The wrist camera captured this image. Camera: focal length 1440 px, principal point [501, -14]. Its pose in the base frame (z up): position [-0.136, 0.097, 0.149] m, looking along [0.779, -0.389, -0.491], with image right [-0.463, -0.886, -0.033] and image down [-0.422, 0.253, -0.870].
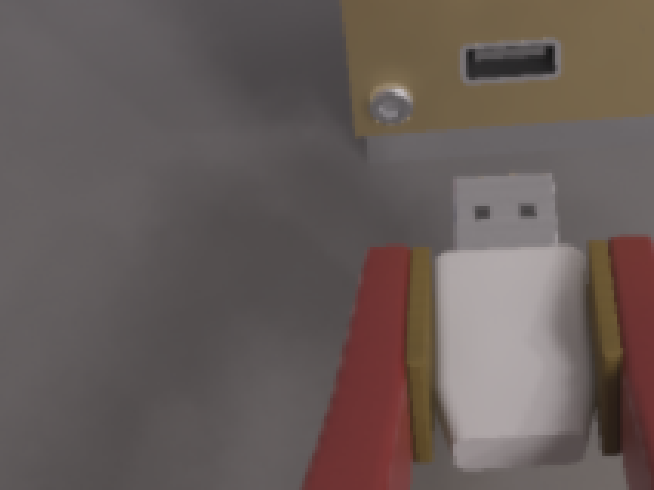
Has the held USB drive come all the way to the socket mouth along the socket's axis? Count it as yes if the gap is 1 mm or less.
No

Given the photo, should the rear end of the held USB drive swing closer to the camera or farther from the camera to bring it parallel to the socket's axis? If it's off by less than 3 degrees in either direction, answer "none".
Closer

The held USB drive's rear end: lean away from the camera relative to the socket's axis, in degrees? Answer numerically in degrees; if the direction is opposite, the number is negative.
14.3

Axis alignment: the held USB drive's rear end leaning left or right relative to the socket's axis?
Left

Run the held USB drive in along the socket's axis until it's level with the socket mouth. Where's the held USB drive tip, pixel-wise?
[488, 65]

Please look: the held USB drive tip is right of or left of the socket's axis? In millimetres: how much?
3 mm left

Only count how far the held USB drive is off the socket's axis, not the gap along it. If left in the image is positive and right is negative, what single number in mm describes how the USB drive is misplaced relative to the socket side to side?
+3 mm

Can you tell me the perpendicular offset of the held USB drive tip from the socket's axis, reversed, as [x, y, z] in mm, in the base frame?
[-1.3, -2.9, 0.4]

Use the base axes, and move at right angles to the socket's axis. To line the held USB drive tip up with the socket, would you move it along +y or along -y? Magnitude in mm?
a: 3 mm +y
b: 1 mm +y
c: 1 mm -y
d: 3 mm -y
d

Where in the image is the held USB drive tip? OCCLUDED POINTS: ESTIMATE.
[503, 185]

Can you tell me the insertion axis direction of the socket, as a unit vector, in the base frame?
[0.92, -0.40, 0.00]

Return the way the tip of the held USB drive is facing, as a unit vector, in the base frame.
[0.88, -0.41, 0.25]

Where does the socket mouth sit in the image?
[510, 61]

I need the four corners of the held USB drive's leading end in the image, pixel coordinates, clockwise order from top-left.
[452, 176], [552, 171], [552, 194], [454, 199]

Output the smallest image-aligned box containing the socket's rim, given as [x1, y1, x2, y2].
[465, 43, 556, 79]

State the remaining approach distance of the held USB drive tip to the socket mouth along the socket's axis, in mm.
27 mm

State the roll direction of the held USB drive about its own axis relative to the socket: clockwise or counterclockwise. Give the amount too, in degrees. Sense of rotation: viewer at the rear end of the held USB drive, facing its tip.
0.0 degrees
